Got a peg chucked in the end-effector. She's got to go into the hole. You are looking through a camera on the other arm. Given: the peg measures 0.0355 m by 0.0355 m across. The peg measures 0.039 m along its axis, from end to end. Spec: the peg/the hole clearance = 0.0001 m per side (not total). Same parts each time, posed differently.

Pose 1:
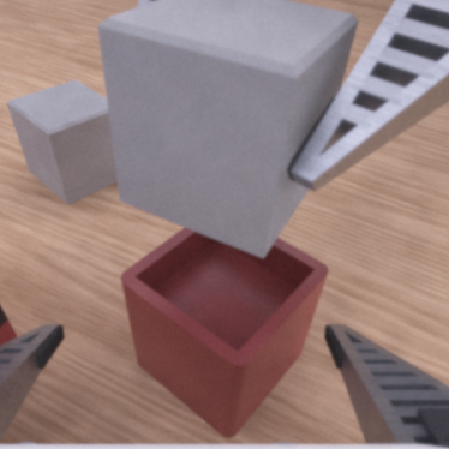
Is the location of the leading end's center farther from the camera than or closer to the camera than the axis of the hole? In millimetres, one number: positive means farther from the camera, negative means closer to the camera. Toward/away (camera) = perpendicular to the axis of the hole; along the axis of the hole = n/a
+4

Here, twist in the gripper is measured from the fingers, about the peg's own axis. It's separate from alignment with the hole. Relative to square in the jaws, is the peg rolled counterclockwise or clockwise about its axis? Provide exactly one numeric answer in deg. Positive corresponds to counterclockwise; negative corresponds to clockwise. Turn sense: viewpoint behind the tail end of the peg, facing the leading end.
+12

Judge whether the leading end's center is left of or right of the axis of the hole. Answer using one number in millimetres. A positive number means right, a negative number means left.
-2
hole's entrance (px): [227, 272]
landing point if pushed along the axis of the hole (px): [220, 261]
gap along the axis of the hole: 25 mm

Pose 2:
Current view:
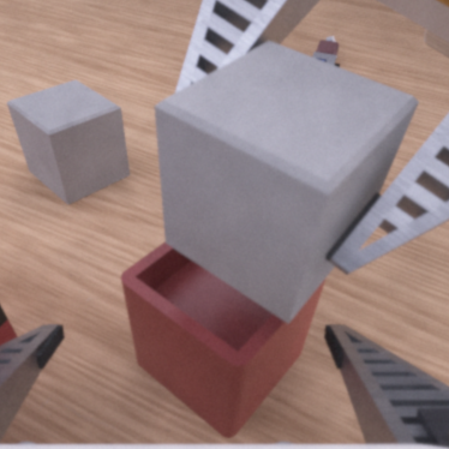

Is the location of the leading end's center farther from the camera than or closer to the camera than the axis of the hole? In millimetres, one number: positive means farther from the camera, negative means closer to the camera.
-1

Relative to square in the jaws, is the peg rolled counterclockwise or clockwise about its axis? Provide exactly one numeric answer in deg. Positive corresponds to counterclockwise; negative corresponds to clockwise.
+1

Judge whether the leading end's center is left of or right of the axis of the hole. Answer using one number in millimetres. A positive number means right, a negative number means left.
+9
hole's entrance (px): [227, 272]
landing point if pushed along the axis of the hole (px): [260, 279]
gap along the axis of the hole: 15 mm

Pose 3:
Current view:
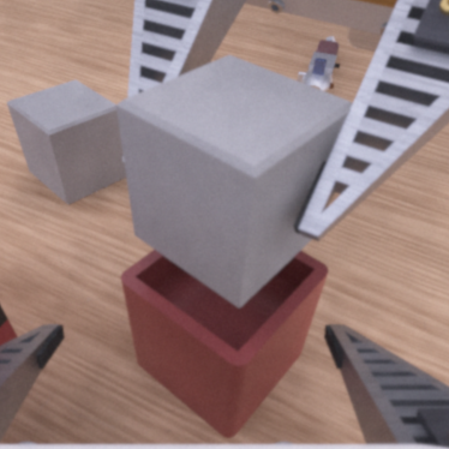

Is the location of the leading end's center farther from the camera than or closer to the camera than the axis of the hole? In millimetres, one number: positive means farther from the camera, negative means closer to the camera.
+5

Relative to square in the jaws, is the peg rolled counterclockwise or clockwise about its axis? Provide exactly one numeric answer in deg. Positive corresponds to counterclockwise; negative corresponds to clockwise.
-12
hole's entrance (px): [227, 272]
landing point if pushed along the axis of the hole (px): [227, 260]
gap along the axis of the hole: 9 mm

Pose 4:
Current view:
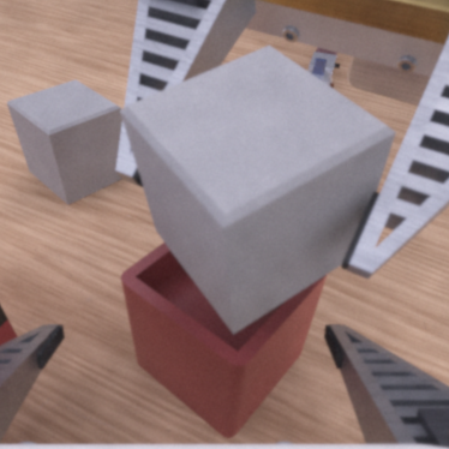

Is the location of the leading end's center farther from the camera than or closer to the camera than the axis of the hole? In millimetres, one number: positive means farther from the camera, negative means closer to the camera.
-2

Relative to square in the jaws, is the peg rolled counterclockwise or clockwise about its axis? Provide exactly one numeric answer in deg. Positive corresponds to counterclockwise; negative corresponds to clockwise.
-28

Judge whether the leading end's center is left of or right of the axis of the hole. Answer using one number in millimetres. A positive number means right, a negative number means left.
+6
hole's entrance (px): [227, 272]
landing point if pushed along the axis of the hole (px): [247, 281]
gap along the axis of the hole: 14 mm
